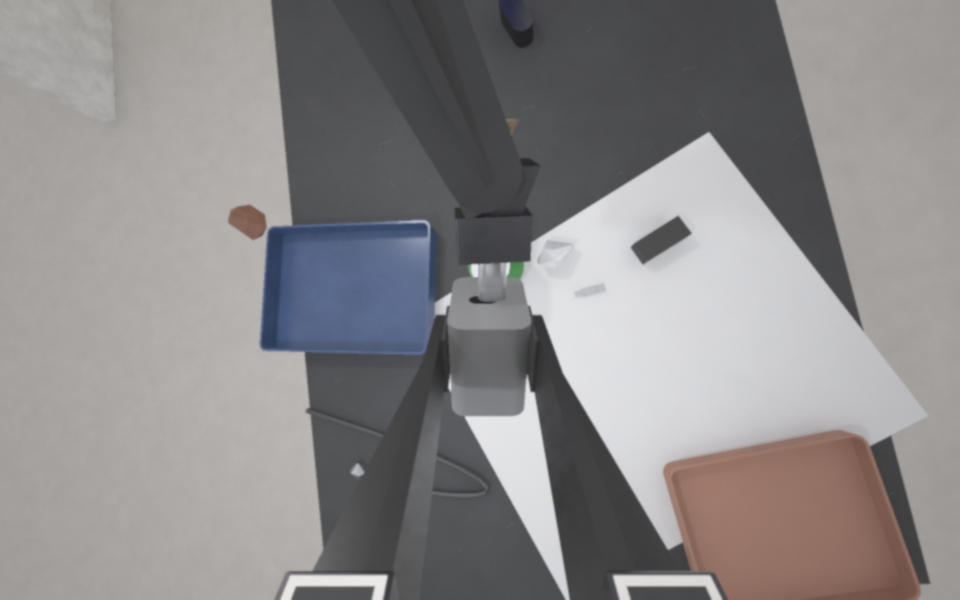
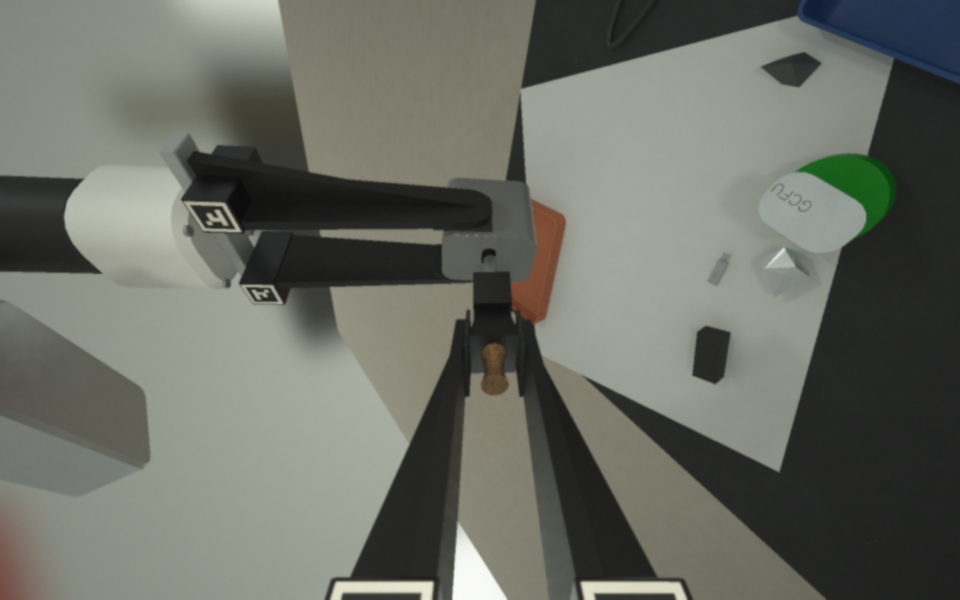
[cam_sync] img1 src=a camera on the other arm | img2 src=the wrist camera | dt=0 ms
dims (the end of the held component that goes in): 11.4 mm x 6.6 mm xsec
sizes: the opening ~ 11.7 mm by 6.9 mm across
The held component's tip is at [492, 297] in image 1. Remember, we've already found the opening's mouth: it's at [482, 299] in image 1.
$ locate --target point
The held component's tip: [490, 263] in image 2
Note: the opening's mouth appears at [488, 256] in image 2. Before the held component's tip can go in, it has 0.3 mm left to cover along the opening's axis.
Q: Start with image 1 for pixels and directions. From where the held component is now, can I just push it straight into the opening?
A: Not yet. Turn the held component 5° clockwise, as seen from its rear end. Move the held component 3.9 mm left and 1.3 mm toward the camera. Then push it straight in.
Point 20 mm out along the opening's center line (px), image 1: [483, 253]
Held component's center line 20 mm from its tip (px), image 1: [492, 251]
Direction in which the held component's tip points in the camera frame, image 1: [0.02, 0.87, 0.49]
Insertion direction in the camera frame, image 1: [0.00, 0.87, 0.49]
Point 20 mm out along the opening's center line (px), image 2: [489, 289]
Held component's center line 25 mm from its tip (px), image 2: [491, 303]
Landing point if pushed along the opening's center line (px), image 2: [490, 262]
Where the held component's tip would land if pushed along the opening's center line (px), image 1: [492, 298]

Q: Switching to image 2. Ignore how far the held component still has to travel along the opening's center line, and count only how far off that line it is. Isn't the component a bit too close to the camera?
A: No

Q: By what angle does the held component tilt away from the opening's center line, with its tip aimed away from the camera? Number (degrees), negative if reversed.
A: 1

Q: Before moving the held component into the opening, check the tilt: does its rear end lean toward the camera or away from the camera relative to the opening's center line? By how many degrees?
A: 1° toward
